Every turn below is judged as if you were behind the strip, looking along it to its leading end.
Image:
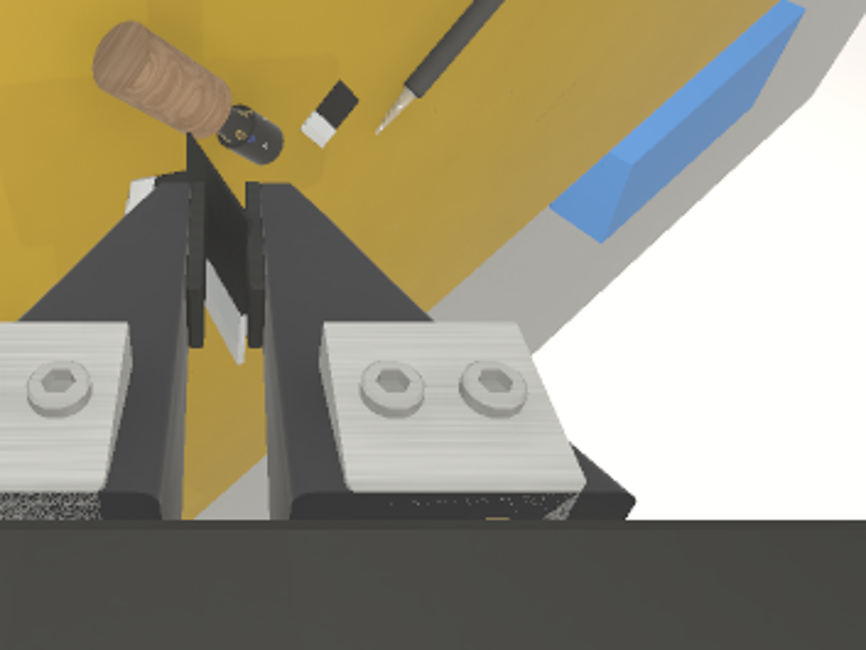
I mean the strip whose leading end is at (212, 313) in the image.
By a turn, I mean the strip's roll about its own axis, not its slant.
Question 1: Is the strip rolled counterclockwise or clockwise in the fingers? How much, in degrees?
Counterclockwise, 22°

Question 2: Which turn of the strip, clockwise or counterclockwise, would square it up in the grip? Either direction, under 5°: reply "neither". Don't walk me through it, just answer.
Clockwise
